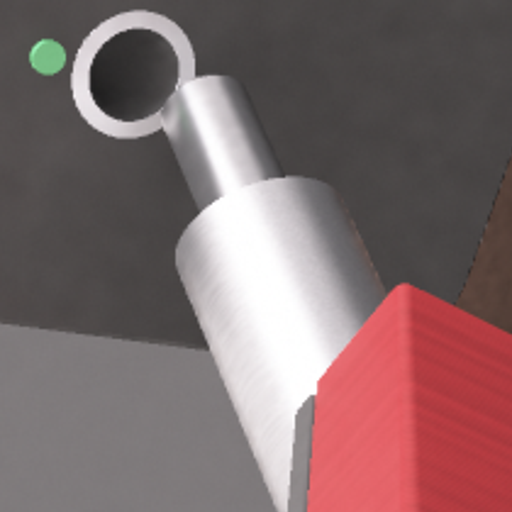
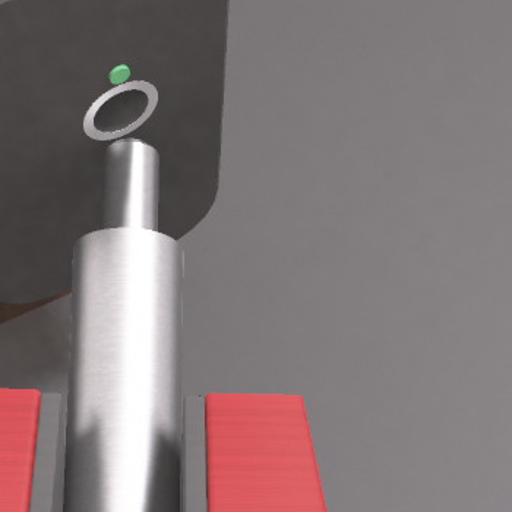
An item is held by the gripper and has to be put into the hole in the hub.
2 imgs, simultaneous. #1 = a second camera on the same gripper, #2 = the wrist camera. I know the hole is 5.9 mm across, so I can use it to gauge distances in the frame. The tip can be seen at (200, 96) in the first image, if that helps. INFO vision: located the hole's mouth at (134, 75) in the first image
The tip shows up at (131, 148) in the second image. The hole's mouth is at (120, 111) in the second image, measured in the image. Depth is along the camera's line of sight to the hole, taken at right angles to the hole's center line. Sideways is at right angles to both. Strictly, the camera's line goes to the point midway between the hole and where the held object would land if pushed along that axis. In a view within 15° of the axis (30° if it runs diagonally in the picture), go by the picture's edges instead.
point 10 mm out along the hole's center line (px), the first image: (204, 131)
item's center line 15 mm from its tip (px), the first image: (284, 289)
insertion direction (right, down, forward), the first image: [-0.54, -0.44, 0.72]
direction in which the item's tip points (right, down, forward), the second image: [0.00, -0.96, 0.30]
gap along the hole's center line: 2.0 mm
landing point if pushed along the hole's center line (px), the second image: (122, 133)
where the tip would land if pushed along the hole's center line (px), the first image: (186, 86)

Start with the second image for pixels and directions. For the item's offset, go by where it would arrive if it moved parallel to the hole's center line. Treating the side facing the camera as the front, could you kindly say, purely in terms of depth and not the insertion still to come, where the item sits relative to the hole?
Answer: Behind it

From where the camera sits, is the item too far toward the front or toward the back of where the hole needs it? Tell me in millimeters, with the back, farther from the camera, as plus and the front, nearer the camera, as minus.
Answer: +3.5 mm

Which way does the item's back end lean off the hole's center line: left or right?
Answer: left

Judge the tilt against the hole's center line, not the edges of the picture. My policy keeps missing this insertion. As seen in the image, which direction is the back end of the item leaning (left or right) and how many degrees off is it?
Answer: Left, 28 degrees

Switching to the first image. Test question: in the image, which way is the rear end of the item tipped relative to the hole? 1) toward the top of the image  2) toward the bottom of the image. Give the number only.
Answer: 2

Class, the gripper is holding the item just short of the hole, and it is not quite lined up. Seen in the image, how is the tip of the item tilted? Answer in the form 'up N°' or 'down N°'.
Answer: up 23°
